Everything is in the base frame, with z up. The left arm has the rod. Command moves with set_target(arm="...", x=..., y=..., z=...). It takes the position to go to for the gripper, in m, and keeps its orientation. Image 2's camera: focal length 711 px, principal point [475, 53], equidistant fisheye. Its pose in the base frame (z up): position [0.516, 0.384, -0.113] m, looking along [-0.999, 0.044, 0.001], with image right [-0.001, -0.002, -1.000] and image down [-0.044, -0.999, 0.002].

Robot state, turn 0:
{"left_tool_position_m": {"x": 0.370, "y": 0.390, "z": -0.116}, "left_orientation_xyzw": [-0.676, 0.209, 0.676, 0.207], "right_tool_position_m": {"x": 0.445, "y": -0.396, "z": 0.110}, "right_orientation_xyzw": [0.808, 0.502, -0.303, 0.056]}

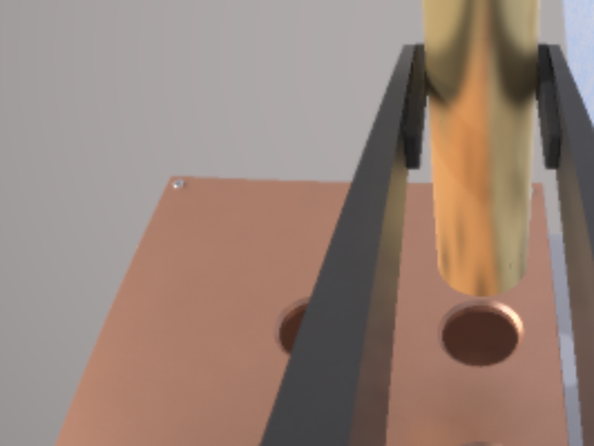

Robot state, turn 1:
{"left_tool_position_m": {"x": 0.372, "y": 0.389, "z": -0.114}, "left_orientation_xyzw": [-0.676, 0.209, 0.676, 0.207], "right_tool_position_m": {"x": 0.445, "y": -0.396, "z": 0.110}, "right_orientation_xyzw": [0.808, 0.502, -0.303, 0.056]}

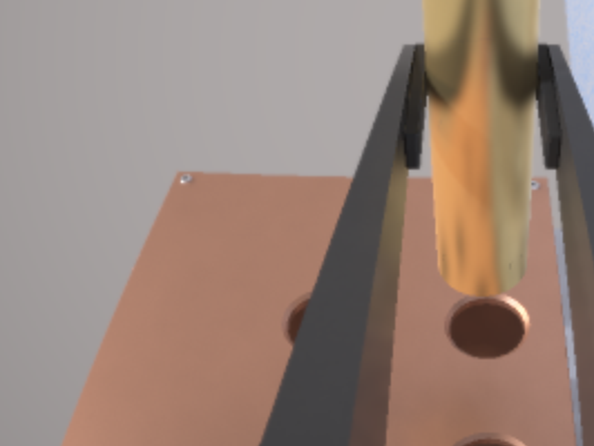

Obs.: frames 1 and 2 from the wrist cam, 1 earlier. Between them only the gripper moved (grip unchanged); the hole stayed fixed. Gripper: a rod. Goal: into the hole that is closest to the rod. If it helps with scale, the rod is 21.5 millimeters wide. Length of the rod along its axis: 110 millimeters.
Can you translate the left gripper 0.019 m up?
set_target(arm="left", x=0.372, y=0.389, z=-0.095)
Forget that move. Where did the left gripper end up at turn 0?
{"x": 0.370, "y": 0.390, "z": -0.116}
